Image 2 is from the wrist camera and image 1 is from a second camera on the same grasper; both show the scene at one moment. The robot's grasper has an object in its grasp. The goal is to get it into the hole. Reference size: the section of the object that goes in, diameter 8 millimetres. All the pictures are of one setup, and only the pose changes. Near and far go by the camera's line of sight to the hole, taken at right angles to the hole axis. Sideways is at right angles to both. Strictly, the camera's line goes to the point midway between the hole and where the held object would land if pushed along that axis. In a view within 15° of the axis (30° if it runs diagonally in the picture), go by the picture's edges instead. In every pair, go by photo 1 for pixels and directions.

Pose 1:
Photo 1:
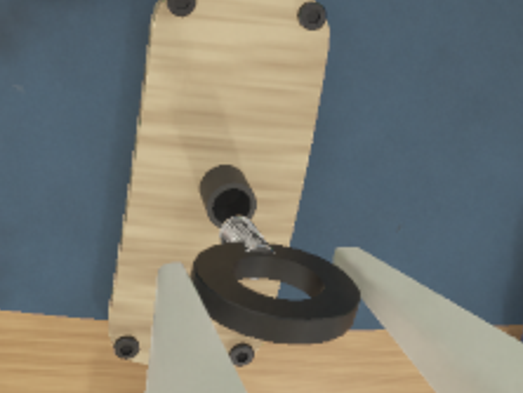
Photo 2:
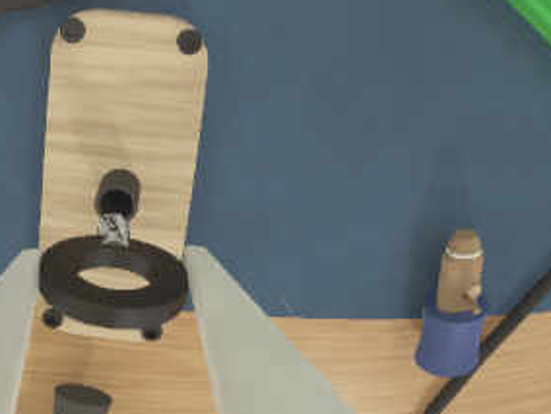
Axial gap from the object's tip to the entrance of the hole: 7.3 mm

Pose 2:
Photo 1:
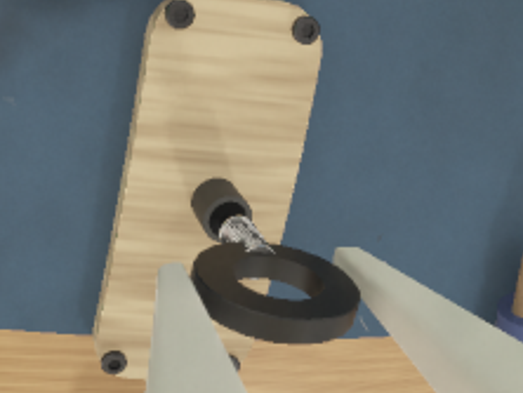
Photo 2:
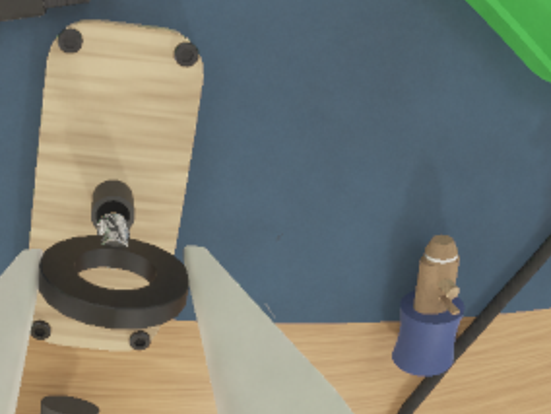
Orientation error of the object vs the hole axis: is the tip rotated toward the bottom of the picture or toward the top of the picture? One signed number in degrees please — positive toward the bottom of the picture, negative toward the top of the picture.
0
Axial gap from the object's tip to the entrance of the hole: 6.5 mm

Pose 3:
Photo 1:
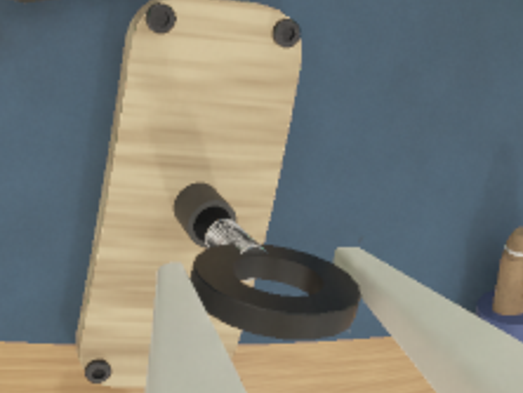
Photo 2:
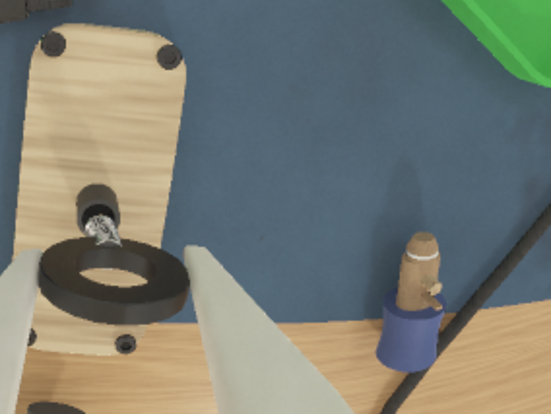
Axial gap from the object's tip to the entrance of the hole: 6.2 mm

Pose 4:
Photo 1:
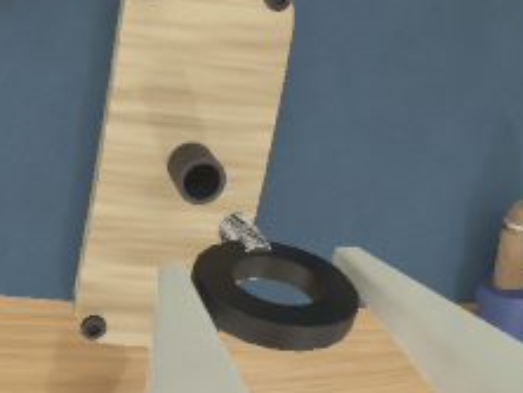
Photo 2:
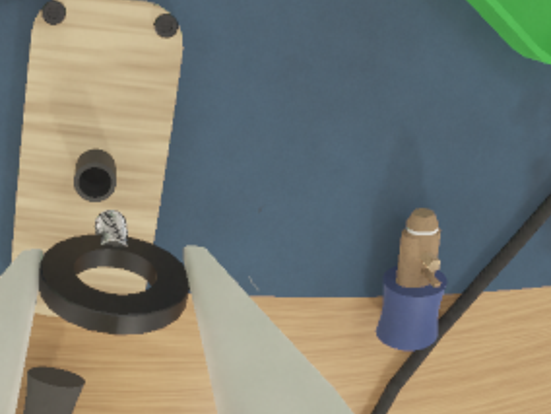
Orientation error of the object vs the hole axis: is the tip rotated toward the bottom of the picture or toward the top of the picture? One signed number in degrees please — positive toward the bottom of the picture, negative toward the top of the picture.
-4
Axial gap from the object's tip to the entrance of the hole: 13.4 mm

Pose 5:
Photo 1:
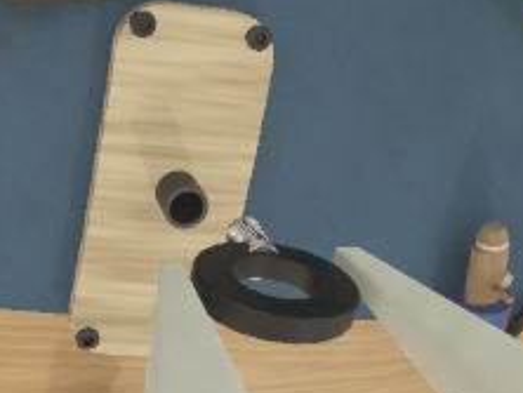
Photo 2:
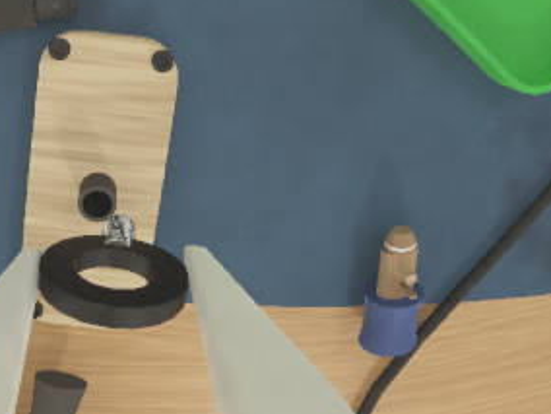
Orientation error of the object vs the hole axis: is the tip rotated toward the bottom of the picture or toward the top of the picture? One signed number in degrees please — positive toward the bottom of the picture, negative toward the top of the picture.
1
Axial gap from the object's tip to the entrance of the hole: 26.4 mm
